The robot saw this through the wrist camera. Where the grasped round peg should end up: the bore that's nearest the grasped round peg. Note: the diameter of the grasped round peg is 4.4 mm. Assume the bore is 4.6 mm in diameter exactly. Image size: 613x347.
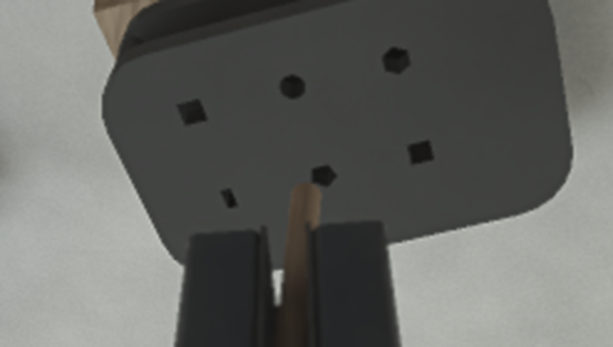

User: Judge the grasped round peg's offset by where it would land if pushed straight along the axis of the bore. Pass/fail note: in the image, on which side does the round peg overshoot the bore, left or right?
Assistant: Right
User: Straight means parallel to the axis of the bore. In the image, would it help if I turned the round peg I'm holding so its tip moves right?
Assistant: No
